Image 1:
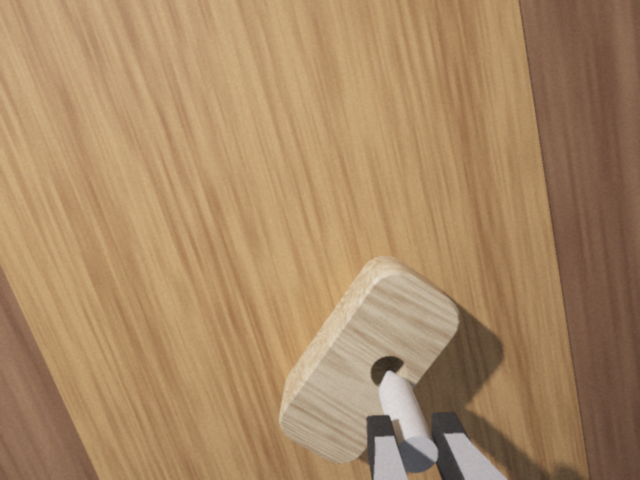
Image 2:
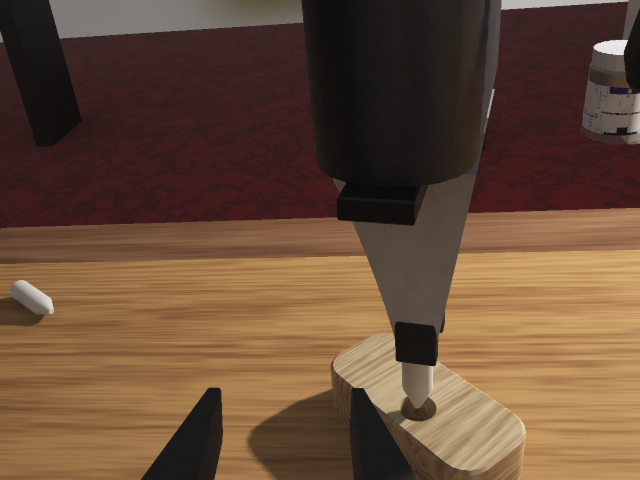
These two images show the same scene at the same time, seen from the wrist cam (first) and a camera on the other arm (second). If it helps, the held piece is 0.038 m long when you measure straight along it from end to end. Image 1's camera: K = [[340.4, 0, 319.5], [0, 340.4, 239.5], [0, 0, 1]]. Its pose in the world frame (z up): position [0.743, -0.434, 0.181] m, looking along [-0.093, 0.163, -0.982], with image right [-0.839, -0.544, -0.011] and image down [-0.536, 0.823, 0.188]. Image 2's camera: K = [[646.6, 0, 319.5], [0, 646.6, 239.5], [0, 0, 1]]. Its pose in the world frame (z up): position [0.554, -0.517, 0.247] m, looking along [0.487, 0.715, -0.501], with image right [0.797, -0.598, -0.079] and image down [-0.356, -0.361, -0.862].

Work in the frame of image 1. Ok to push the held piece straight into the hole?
Yes. It's lined up and straight, so guide it straight in.
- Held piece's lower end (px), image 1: (389, 374)
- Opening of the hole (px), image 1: (389, 372)
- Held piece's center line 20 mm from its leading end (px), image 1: (401, 410)
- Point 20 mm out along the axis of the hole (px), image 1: (400, 408)
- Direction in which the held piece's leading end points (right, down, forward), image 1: [0.01, -0.19, 0.98]
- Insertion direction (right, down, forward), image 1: [0.01, -0.19, 0.98]
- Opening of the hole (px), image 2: (417, 407)
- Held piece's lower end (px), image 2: (417, 405)
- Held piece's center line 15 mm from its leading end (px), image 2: (417, 376)
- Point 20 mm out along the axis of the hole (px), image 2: (417, 367)
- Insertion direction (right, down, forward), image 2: [0.08, 0.86, 0.50]
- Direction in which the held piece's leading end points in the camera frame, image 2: [0.08, 0.86, 0.50]
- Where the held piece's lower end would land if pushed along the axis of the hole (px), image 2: (417, 407)
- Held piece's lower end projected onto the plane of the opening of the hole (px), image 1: (389, 372)
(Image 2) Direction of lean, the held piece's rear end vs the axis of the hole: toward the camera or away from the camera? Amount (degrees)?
0°
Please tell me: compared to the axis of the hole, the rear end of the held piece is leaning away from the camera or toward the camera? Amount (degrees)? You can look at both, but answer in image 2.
0°
